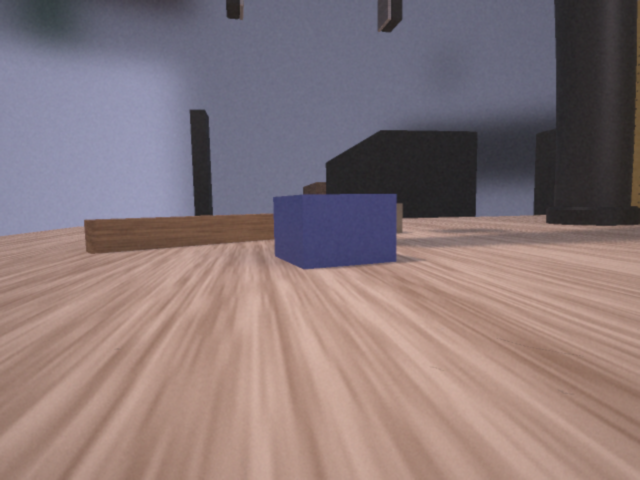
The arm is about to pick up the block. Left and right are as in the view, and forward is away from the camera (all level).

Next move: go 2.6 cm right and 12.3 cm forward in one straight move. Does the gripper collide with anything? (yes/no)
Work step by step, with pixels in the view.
Path of the gripper's tip: [315, 19] to [343, 80]
Height above the table: 14.8 cm to 14.8 cm
Nothing is in the way.
Answer: no
